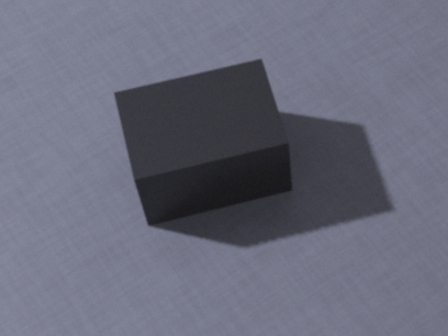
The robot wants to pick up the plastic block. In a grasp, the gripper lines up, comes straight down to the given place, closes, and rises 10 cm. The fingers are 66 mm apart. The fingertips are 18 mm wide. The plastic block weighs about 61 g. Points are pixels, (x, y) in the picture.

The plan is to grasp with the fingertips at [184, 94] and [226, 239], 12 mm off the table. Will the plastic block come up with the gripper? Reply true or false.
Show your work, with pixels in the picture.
Way in: clear.
The fingers overlap it by 20 mm from their tips.
Width at the pads: 38 mm
Once gripped, the pads press on it head-on.
Weight: about 61 g
Center of mass: [204, 142], 2 mm horizontally from the middle of where it's gripped
The pads can hold that.
Answer: true
